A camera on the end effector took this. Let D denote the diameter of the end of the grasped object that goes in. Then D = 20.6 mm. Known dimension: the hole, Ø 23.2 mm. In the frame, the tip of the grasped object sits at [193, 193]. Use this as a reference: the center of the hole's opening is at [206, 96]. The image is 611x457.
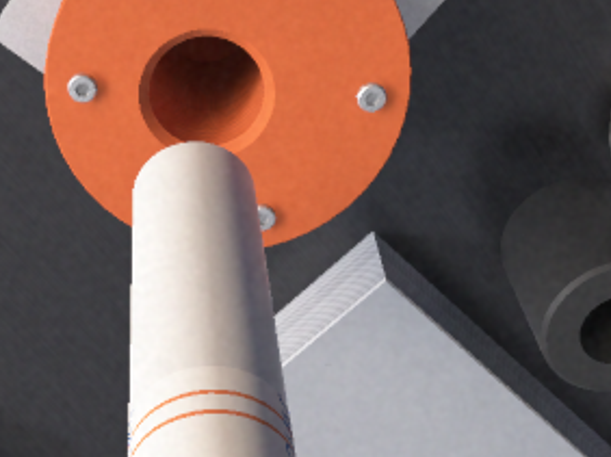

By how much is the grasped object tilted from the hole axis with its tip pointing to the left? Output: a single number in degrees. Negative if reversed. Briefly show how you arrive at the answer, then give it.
Tip at [193, 193]
50 mm back along its center line: [206, 381]
If it were straight, that would be at [190, 358]
The difference has a component of 15.6 px to the right
At about 7.49 px/mm, that's 15.6 / 7.49 = 2.1 mm
Its back end leans asin(2.1 / 50) = 2° that way, so its tip points to the left
=> 2

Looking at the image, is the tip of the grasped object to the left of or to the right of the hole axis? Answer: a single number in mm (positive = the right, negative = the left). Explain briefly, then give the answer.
Tip at [193, 193], hole at [206, 96]
Gap along the axis ≈ 40.8 mm
Pushed straight in, it lands at [195, 104]
Its miss has a component of 10.8 px to the left
Scale that way ≈ 5.02 px/mm
Offset = 10.8 / 5.02 = 2.2 mm
=> -2.2

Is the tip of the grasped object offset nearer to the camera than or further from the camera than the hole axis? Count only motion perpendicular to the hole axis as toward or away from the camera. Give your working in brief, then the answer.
Tip at [193, 193], hole at [206, 96]
Gap along the axis ≈ 40.8 mm
Pushed straight in, it lands at [195, 104]
Its miss has a component of 8.2 px further from the camera
Scale that way ≈ 4.78 px/mm
Offset = 8.2 / 4.78 = 1.7 mm
=> Further

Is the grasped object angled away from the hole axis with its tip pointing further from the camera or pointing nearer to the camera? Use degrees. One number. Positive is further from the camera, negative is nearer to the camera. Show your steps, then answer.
Tip at [193, 193]
50 mm back along its center line: [206, 381]
If it were straight, that would be at [190, 358]
The difference has a component of 24.3 px further from the camera
At about 6.17 px/mm, that's 24.3 / 6.17 = 3.9 mm
Its back end leans asin(3.9 / 50) = 4° that way, so its tip points nearer to the camera
=> -4
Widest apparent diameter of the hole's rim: 116 px
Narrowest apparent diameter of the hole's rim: 110 px
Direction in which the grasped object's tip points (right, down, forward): [-0.02, -0.60, 0.80]
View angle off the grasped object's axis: 30 degrees
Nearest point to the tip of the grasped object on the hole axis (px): [206, 184]
